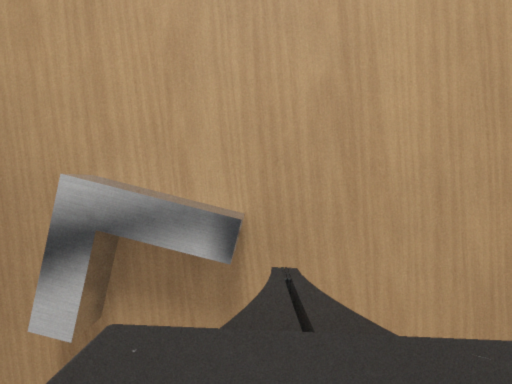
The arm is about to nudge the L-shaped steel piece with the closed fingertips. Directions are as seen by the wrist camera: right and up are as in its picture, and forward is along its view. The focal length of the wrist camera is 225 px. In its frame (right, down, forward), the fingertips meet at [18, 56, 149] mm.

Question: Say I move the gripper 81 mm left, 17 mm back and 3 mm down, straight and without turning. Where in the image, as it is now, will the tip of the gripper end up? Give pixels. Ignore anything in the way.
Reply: [149, 292]

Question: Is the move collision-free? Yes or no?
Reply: Yes

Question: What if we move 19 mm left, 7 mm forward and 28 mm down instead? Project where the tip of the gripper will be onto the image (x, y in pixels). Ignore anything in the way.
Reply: [255, 312]
